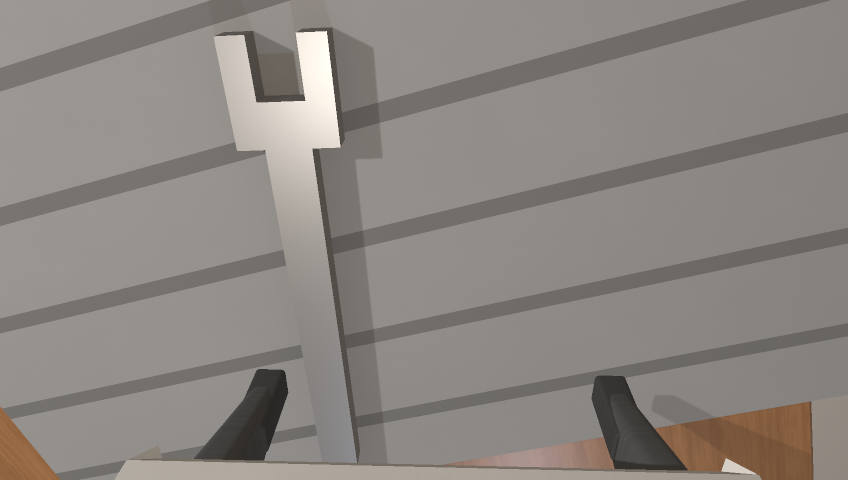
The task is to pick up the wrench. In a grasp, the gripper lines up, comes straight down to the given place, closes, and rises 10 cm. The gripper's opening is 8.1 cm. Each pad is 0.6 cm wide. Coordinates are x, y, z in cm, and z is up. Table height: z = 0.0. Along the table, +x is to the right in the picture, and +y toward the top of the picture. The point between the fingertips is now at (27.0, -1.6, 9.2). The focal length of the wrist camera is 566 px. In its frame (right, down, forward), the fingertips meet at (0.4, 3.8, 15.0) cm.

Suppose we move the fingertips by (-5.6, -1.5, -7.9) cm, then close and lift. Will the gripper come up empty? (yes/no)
yes
